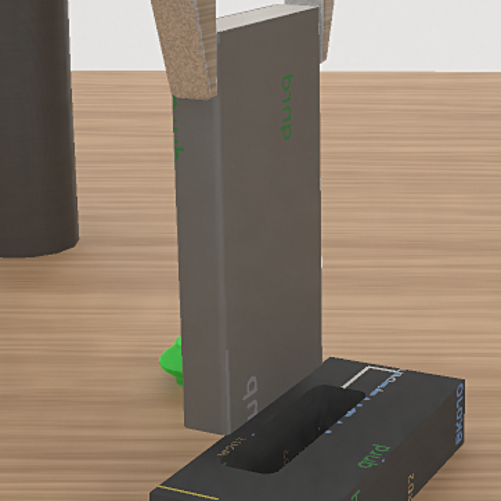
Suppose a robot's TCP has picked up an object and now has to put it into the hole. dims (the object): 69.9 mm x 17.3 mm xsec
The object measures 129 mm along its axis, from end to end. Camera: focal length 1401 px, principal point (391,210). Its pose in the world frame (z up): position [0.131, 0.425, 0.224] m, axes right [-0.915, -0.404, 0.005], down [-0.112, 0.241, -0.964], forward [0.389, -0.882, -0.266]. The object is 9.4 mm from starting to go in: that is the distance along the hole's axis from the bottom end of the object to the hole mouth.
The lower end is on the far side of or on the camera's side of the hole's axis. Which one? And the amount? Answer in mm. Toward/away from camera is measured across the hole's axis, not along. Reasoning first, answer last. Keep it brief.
Lower end at (257,393), hole at (297,426)
Gap along the axis ≈ 9.4 mm
Pushed straight in, it lands at (257,418)
Its miss has a component of 8.9 px away from the camera
Scale that way ≈ 1.19 px/mm
Offset = 8.9 / 1.19 = 7.5 mm
Answer: Far side, 7.5 mm
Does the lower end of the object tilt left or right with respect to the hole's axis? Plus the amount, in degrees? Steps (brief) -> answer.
Lower end at (257,393)
50 mm back along its center line: (254,254)
If it were straight, that would be at (254,254)
The difference has a component of 0.0 px right
At about 3.0 px/mm, that's 0.0 / 3.0 = 0.0 mm
Its top leans asin(0.0 / 50) = 0° that way
Answer: 0°
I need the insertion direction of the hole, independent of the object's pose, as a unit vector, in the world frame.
[0.00, 0.00, -1.00]
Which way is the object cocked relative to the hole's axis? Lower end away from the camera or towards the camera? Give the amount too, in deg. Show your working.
Lower end at (257,393)
50 mm back along its center line: (254,254)
If it were straight, that would be at (254,254)
The difference has a component of 0.0 px away from the camera
At about 0.88 px/mm, that's 0.0 / 0.88 = 0.0 mm
Its top leans asin(0.0 / 50) = 0° that way
Answer: 0°
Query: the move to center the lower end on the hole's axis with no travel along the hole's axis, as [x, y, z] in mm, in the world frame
[-15.5, 0.0, 0.0]
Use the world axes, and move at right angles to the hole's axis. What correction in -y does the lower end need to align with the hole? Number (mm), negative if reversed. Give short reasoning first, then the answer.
Move right ≈ 13.5 mm, along [-0.88, -0.48, 0.00]
Move away from the camera ≈ -7.5 mm, along [0.48, -0.88, 0.00]
y: 13.5 × -0.48 + -7.5 × -0.88 = 0.1 mm
Answer: -0.1
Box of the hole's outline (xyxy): [214, 383, 370, 476]
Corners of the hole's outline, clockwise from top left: (214,463), (318,383), (370,392), (273,476)
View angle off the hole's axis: 66°
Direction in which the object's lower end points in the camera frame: [0.00, 0.96, 0.27]
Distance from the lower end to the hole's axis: 15.5 mm
